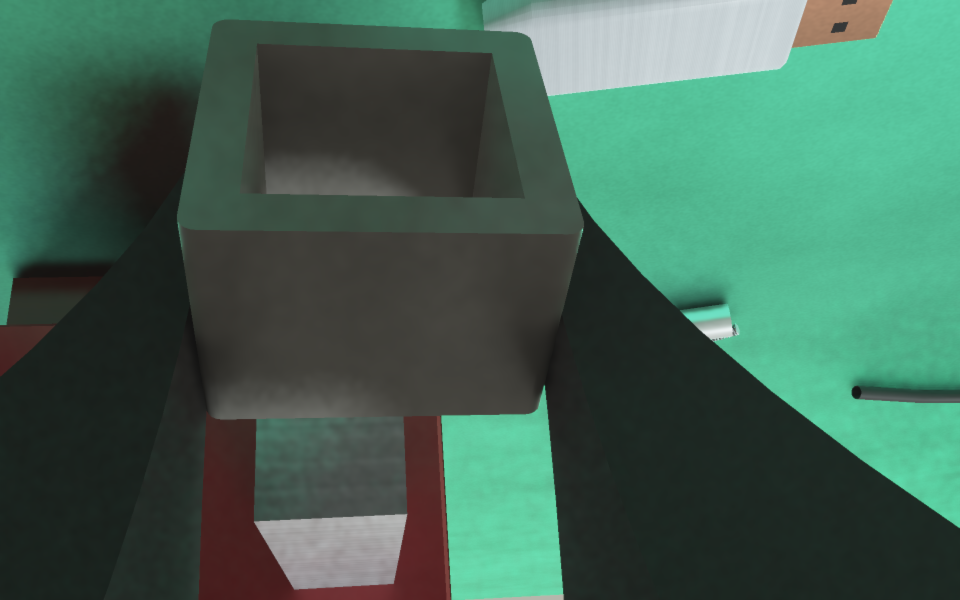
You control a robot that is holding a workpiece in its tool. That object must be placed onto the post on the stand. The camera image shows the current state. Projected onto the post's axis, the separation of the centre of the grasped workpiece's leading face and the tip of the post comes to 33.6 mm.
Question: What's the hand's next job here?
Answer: Tilt the workpiece's back end 2.8° left and 20.8° closer to the camera, pivoting on its leading end. Shift the workpiece 5 mm left and 3 mm closer to the camera. Then guide it straight on.
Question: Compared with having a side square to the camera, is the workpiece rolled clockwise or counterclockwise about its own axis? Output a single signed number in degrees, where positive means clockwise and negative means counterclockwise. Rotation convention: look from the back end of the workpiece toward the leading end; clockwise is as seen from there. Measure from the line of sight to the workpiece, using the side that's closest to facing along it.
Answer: -3.3
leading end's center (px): (372, 300)
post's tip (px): (330, 443)
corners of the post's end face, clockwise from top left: (257, 376), (401, 371), (407, 514), (253, 521)
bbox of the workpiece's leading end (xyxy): [204, 203, 541, 422]
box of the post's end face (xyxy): [253, 371, 407, 521]
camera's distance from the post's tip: 10.8 cm
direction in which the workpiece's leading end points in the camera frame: [-0.10, 0.71, 0.70]
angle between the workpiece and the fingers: 96.5°
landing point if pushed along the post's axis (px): (371, 418)
